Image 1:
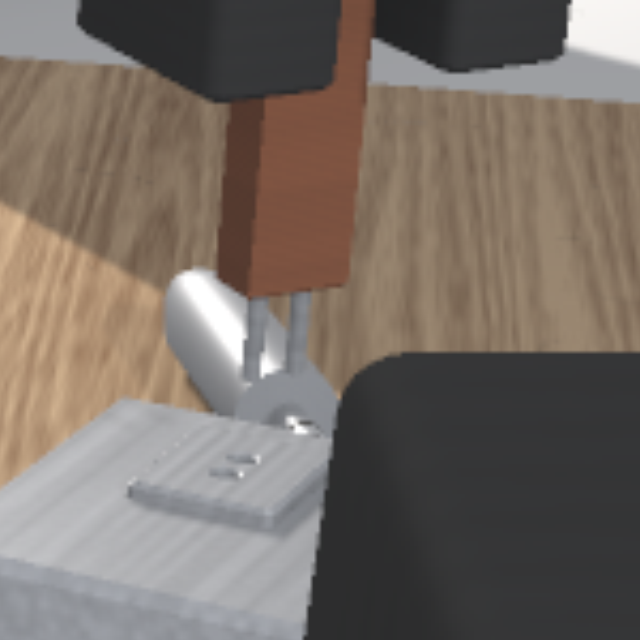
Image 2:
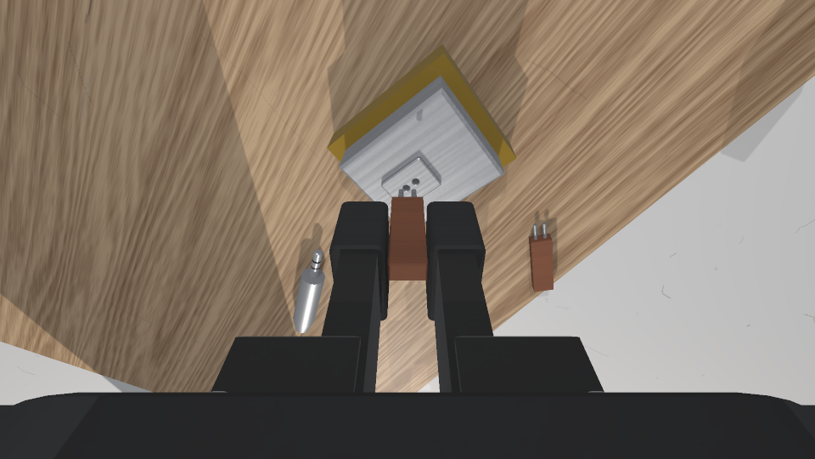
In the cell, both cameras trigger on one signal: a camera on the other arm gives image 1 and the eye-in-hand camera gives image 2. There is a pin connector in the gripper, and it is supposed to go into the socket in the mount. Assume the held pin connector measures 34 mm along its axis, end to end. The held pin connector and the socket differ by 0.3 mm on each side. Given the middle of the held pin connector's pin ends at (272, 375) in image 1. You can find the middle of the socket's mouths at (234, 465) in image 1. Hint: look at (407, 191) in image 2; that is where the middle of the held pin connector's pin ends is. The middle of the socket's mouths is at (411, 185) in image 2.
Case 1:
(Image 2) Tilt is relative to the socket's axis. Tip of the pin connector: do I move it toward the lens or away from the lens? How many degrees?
Toward the lens, 2°
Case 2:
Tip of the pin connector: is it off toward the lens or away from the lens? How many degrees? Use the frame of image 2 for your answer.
Away from the lens, 2°
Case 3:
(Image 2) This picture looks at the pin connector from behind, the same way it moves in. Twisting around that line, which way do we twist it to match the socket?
Counterclockwise.
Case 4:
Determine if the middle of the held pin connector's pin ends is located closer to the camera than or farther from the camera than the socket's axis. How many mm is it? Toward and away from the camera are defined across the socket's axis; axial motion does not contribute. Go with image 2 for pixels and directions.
closer, 2.4 mm
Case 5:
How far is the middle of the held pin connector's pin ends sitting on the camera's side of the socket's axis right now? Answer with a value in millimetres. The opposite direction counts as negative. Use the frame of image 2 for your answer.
+2.4
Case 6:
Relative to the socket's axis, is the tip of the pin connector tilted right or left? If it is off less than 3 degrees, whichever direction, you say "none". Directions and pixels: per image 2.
none
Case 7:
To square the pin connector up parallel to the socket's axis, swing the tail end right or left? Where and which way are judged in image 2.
left
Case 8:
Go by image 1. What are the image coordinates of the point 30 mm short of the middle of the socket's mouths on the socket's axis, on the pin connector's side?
(275, 54)
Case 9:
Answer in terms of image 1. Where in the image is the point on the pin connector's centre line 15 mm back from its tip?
(291, 170)
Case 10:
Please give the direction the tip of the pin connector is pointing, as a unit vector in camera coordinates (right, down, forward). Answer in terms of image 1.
[0.00, 0.90, 0.43]
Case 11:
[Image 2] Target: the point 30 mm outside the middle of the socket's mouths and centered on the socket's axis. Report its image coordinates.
(407, 249)
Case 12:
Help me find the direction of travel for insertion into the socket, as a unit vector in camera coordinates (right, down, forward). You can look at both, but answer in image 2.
[0.03, -0.59, 0.81]
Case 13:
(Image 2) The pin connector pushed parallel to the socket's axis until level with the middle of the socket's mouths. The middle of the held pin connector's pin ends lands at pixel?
(408, 177)
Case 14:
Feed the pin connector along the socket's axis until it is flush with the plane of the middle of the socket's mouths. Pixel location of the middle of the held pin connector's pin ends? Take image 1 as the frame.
(262, 476)
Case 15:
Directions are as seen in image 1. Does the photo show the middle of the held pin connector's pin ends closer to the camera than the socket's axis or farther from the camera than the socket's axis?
closer
